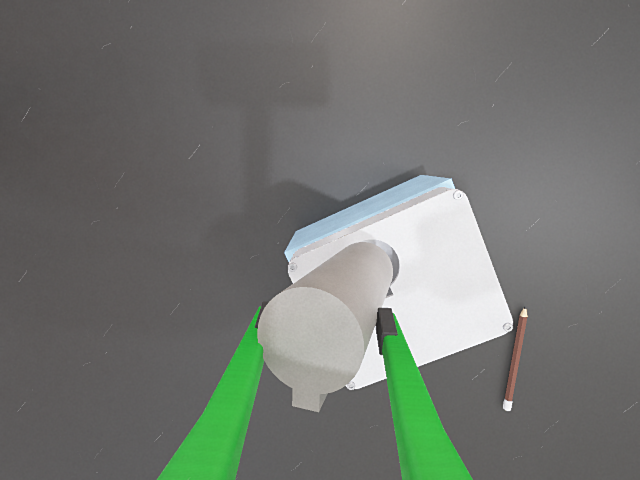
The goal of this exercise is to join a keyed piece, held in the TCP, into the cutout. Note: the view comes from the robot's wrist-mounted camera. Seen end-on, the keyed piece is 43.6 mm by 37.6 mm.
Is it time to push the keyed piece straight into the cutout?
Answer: Not yet. Swing the keyed piece's back end 12 degrees right and 9 degrees to the far side, pivoting on its tip. Twist it 27 degrees counterclockwise, as seen from its back end. Shift the keyed piece 6 mm right and 9 mm to the far side. Then slide it straight in.
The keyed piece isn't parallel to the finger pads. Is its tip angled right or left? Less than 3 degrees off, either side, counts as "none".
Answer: Right
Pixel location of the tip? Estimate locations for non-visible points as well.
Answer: (363, 270)
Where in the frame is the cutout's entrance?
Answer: (371, 267)
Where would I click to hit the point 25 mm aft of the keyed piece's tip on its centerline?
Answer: (355, 280)
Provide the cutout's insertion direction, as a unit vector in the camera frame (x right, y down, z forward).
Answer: [0.05, -0.22, 0.97]
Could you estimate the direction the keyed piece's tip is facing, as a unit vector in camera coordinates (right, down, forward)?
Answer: [0.29, -0.14, 0.95]
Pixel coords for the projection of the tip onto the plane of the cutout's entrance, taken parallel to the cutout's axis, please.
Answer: (359, 258)
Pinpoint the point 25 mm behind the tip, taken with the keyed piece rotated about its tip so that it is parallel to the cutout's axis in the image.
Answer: (366, 284)
